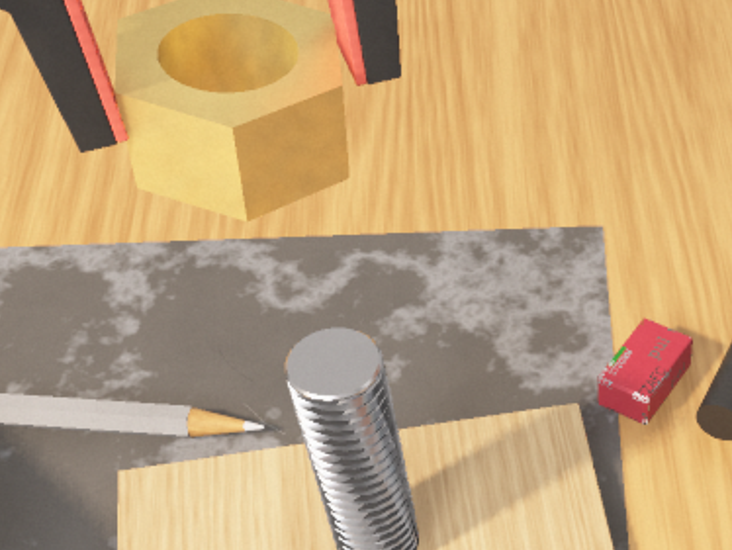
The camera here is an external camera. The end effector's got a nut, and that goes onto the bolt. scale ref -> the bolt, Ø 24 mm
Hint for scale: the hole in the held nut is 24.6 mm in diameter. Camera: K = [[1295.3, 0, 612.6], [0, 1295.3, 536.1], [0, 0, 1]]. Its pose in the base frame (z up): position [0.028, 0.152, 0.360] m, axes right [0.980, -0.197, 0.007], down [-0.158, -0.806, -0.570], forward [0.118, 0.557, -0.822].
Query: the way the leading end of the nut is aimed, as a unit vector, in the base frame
[-0.10, -0.02, -1.00]

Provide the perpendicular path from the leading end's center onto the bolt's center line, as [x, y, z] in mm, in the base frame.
[6.0, 5.6, 0.0]

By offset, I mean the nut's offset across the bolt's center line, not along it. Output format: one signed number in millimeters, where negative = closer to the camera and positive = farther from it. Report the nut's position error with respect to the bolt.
-5

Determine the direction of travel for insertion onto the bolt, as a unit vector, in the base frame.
[0.00, 0.00, -1.00]

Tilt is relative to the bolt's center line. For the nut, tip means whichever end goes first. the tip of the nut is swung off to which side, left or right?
left

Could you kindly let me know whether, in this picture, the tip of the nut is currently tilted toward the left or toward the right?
The tip is tilted toward the left.
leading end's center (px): [243, 147]
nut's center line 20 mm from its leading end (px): [228, 53]
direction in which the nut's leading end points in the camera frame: [-0.10, 0.60, 0.79]
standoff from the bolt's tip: 67 mm
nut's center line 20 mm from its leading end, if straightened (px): [217, 56]
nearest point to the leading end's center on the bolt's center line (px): [273, 125]
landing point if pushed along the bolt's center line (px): [309, 382]
